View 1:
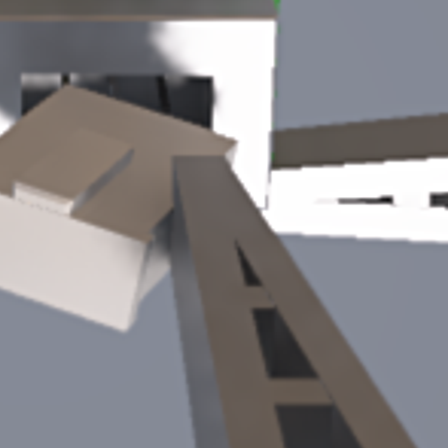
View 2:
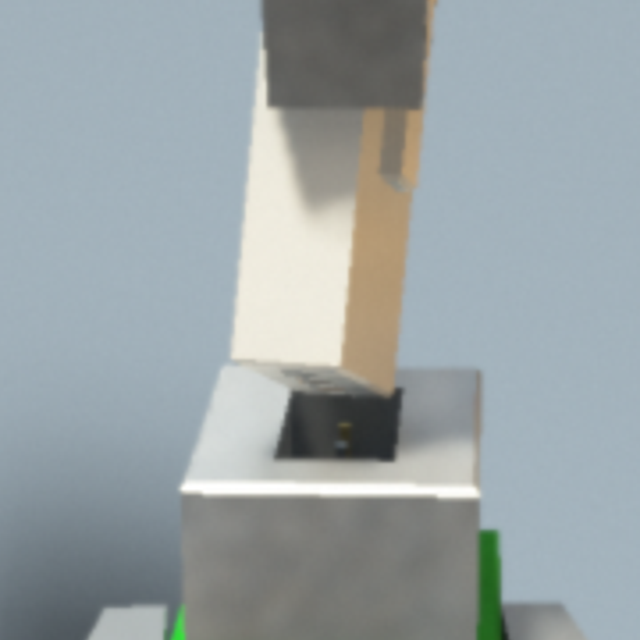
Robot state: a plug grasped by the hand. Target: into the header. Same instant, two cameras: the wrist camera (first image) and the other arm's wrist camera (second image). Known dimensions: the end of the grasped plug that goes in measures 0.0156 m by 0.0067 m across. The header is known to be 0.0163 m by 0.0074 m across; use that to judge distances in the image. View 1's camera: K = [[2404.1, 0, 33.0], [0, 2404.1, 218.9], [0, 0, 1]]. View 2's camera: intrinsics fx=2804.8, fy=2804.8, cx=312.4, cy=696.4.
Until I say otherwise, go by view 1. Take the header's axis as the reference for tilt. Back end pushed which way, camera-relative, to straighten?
Away from the camera.

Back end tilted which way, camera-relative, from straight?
Toward the camera.

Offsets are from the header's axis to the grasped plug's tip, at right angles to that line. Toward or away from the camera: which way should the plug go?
Toward the camera

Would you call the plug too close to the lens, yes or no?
No

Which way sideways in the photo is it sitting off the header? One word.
right

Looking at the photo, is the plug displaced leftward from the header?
No

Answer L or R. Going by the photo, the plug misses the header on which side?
R

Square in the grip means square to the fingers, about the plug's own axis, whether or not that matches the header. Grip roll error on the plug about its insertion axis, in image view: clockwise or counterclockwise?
clockwise

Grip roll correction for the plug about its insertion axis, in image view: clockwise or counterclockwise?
counterclockwise

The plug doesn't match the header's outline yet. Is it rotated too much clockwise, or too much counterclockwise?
It's rotated too much clockwise.

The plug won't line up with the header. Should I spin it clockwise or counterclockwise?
Spin it 11° counterclockwise.

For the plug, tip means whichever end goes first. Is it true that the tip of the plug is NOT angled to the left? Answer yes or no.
yes

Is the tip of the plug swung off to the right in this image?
Yes.

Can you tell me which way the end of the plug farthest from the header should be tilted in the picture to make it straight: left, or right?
Right
